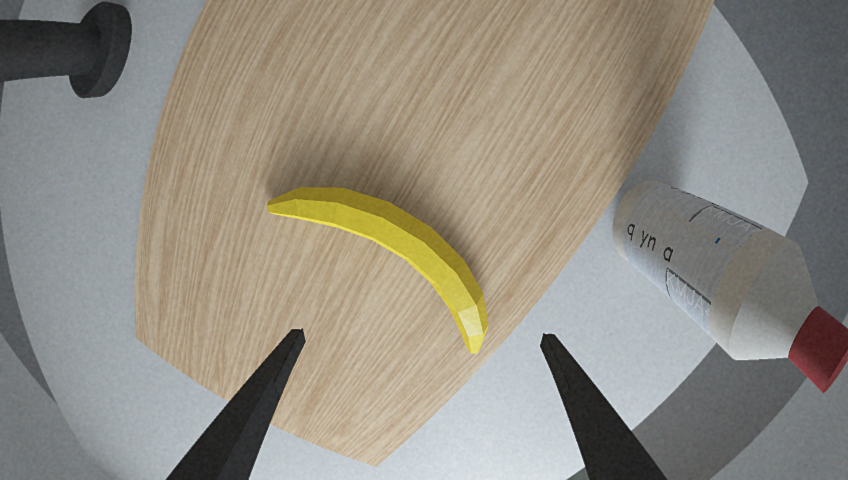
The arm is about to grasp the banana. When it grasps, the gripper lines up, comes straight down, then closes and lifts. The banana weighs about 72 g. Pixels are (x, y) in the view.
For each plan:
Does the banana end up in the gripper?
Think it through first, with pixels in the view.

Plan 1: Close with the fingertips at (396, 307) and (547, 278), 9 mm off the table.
Way in: clear.
The fingers overlap it by 14 mm from their tips.
Width at the pads: 29 mm
Once gripped, the pads press on it about 15° from head-on.
Weight: about 72 g
Center of mass: (406, 255), 51 mm horizontally from the middle of where it's gripped
The pads can hold that.
Answer: Yes.
